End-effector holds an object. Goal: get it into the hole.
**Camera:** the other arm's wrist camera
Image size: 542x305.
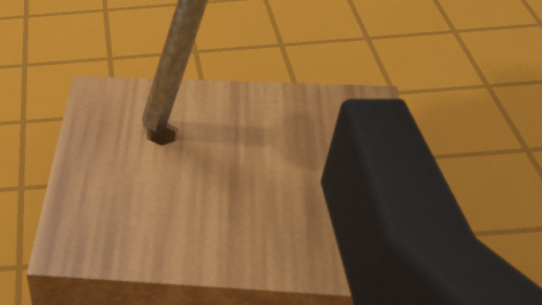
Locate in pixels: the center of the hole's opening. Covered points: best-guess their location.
(162, 133)

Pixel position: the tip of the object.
(153, 125)

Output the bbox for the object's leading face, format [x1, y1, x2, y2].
[141, 117, 164, 132]

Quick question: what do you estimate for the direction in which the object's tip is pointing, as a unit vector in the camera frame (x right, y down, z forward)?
[-0.21, 0.83, 0.52]

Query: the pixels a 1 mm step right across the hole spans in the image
5.4

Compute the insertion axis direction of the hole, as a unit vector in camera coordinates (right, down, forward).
[0.07, 0.78, 0.63]

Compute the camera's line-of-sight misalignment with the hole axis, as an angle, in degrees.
47°

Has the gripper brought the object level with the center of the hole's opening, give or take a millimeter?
Yes

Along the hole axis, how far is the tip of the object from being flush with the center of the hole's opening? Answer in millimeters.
0.8 mm

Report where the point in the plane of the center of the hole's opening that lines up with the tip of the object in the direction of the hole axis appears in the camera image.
(153, 128)

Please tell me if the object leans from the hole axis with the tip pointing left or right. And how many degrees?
Left, 16°

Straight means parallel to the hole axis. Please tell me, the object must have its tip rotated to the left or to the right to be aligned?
To the right.

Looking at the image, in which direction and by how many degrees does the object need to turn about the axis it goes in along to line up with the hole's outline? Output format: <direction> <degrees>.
clockwise 11

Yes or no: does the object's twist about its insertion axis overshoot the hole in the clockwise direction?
No

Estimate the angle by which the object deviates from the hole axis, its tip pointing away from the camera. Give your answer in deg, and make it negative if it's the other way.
-8

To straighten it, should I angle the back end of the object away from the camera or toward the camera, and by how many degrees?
Toward the camera, 8 degrees

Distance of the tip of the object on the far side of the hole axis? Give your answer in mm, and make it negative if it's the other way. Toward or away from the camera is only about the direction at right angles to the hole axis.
1.6

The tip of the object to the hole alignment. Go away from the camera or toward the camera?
Toward
